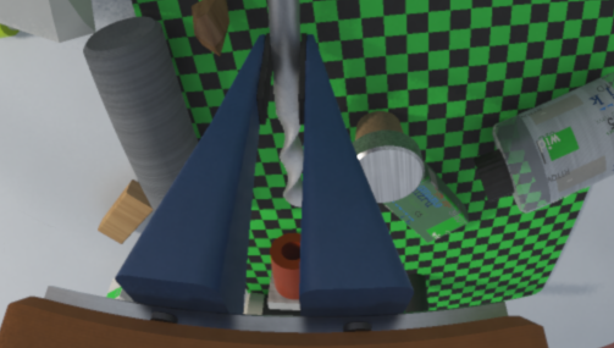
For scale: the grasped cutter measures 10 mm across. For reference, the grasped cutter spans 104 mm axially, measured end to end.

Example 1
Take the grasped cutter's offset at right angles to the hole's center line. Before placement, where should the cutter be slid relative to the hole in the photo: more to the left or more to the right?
It should be slid more to the left.

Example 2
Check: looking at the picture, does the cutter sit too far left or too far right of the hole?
Too far right

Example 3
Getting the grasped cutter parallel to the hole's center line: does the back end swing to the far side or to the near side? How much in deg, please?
4 degrees to the far side

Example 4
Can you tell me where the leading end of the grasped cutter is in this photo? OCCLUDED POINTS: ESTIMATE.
[294, 201]

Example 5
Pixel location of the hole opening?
[292, 250]

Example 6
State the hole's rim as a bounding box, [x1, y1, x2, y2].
[281, 241, 304, 260]

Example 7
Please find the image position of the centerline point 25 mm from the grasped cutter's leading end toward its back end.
[292, 164]

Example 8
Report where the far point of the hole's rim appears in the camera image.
[292, 241]

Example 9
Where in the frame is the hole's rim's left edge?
[281, 251]

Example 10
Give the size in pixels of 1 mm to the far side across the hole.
1.5

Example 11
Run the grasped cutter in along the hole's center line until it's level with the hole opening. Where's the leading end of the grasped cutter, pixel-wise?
[297, 248]
